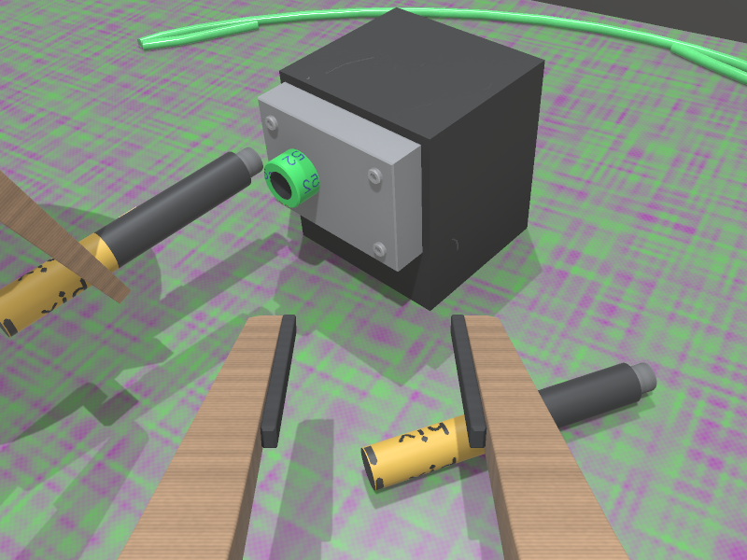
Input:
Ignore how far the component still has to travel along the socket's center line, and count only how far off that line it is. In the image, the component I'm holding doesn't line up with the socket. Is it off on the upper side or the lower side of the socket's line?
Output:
upper
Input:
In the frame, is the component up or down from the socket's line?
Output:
It's up from the line in the frame.
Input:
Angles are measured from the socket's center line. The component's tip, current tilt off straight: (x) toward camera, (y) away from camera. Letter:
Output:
x
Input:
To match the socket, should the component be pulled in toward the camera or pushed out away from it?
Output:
Pulled in
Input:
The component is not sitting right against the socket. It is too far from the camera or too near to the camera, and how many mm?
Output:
Too far from the camera, by 3.5 mm.
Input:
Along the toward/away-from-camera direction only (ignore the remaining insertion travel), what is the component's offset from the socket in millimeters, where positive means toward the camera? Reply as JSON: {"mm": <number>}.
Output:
{"mm": -3.5}
